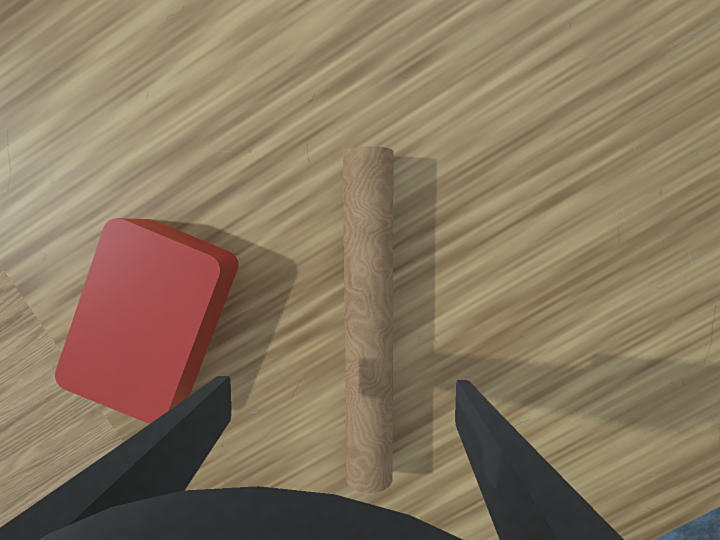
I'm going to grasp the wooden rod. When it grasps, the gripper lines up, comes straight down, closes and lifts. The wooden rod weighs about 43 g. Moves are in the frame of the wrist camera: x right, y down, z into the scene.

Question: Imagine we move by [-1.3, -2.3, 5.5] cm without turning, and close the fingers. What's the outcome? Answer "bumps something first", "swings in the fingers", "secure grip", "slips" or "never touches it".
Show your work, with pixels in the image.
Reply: Open fingertips: [241, 317] and [404, 319]
Their height above the table: 0.5 cm
Way in: clear.
The fingers overlap it by 1.8 cm from their tips.
Width at the pads: 2.2 cm
Once gripped, the pads press on it head-on.
Weight: about 43 g
Center of mass: [368, 322], 0.0 cm horizontally from the middle of where it's gripped
The pads can hold that.
Answer: secure grip

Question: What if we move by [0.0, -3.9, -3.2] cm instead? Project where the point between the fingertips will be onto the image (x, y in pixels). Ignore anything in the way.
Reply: [337, 298]

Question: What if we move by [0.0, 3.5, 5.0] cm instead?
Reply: [346, 437]
